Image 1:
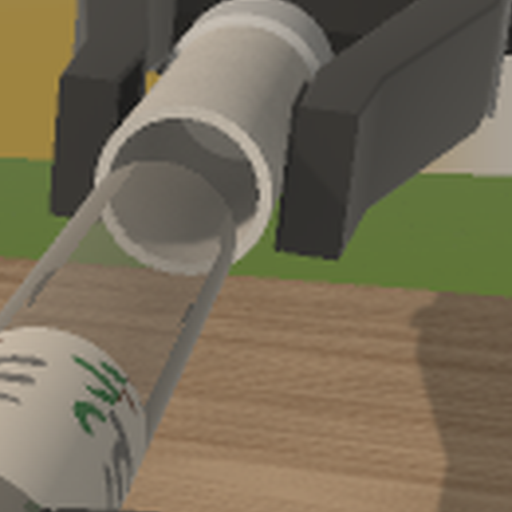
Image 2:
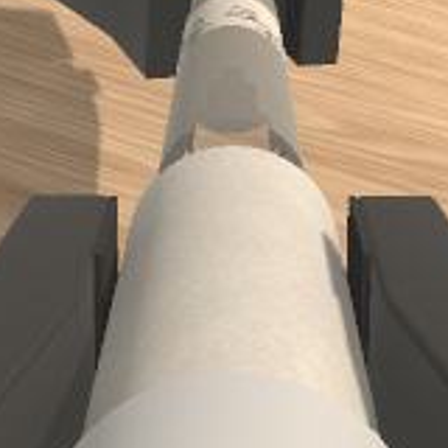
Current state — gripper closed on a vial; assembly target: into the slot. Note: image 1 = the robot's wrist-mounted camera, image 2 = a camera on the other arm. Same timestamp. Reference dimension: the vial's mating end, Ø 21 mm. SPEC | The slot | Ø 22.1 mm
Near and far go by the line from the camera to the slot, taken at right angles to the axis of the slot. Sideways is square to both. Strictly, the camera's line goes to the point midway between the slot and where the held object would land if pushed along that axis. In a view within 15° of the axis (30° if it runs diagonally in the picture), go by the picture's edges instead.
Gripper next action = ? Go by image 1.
It's lined up and straight, so slide it straight in.
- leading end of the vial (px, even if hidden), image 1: (159, 232)
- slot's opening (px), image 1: (182, 191)
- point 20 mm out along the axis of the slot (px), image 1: (154, 235)
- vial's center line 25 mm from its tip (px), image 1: (119, 299)
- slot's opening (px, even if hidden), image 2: (232, 245)
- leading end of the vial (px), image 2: (231, 193)
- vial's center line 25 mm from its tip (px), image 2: (231, 137)
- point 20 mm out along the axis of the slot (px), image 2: (233, 188)
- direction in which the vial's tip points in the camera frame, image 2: [0.02, 0.20, -0.98]
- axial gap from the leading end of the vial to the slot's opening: 18 mm
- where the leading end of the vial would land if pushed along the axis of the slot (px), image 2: (230, 246)
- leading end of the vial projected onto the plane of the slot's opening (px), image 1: (183, 192)
